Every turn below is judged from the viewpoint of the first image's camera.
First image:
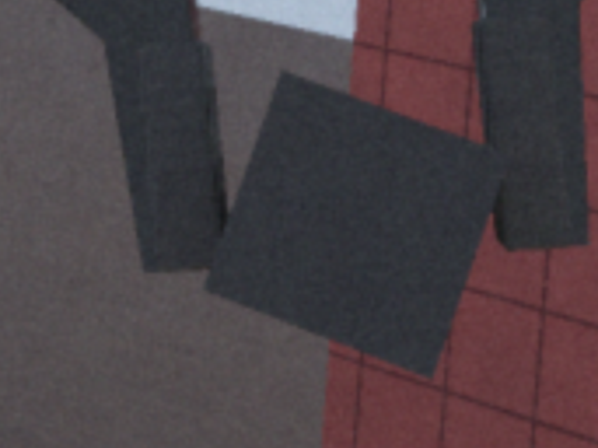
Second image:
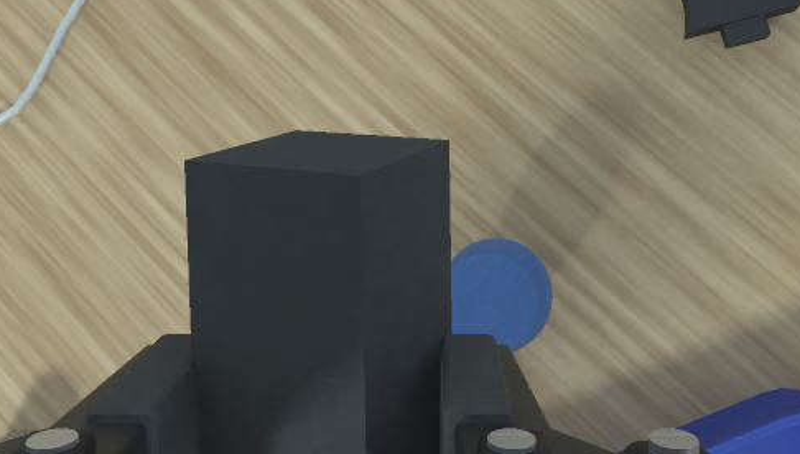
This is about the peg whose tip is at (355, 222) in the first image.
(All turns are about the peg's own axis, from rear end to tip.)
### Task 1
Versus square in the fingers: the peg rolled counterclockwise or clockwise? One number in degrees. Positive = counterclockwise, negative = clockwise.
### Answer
-25

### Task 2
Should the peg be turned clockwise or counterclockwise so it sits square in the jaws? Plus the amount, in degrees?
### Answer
counterclockwise, 25 deg
